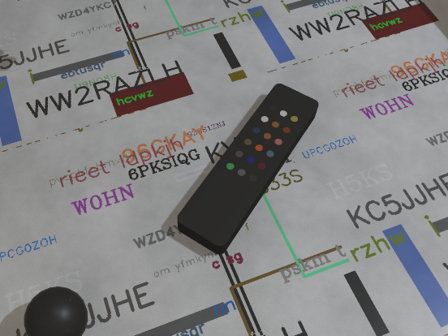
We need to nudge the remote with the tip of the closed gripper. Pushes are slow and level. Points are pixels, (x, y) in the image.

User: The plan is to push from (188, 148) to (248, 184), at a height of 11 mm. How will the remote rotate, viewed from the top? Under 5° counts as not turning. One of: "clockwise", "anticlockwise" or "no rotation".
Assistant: anticlockwise
